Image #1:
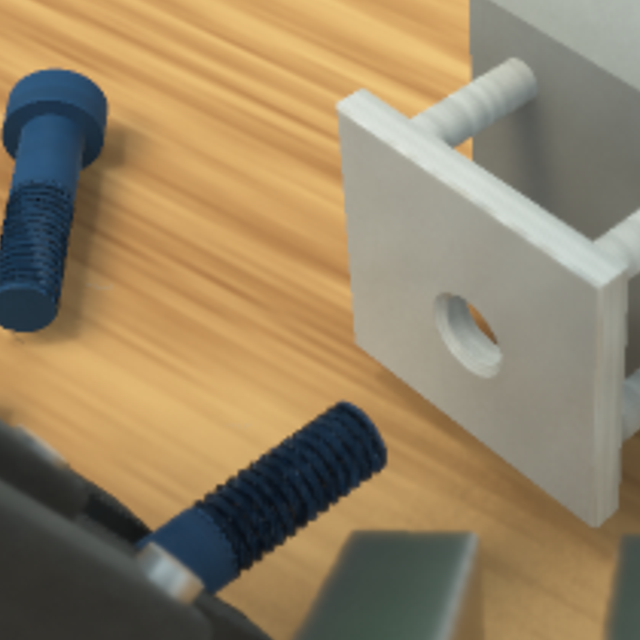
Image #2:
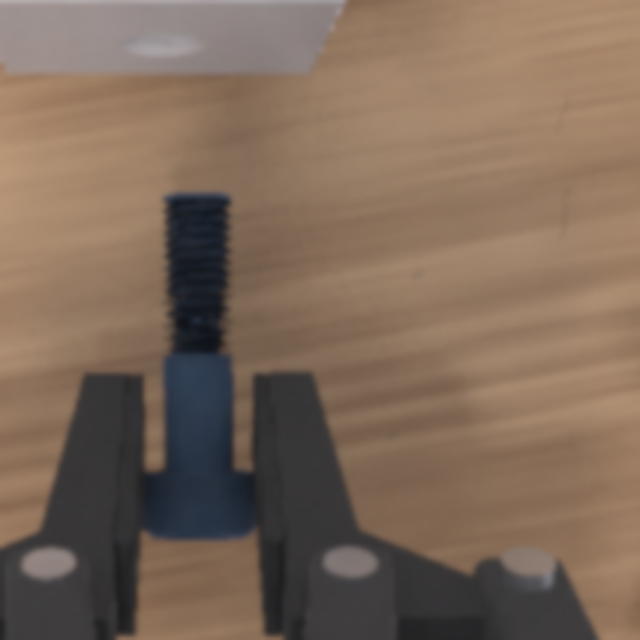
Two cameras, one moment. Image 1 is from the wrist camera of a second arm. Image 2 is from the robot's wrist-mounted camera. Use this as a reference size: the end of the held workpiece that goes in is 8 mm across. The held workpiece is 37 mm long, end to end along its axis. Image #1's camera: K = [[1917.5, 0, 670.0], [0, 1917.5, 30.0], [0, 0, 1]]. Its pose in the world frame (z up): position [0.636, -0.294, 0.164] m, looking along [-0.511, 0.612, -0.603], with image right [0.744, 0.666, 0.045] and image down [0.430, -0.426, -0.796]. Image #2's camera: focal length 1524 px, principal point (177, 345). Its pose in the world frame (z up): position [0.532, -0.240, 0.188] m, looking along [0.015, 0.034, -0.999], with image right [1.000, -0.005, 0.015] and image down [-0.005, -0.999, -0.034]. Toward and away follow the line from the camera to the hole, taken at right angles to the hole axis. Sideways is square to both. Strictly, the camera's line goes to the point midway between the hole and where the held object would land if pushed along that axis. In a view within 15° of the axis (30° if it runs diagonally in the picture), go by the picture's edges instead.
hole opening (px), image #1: (466, 335)
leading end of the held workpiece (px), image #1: (361, 434)
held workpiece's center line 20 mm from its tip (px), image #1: (190, 558)
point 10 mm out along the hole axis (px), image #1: (393, 387)
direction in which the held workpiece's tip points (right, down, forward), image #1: [0.67, -0.43, 0.61]
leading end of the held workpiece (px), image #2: (197, 196)
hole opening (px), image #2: (162, 45)
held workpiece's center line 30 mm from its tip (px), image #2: (198, 468)
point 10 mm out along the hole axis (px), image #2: (162, 134)
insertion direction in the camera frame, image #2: [-0.01, -1.00, 0.03]
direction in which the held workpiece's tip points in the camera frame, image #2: [-0.01, -1.00, 0.03]
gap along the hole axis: 1.72 cm
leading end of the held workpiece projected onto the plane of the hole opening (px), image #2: (196, 41)
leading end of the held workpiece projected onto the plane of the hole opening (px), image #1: (492, 339)
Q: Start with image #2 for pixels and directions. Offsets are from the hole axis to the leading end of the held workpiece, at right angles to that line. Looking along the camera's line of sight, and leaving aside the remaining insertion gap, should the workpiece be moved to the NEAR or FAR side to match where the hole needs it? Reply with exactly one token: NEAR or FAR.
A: FAR
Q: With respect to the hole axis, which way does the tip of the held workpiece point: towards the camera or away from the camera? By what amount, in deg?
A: 0 degrees
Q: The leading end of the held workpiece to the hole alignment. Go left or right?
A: left
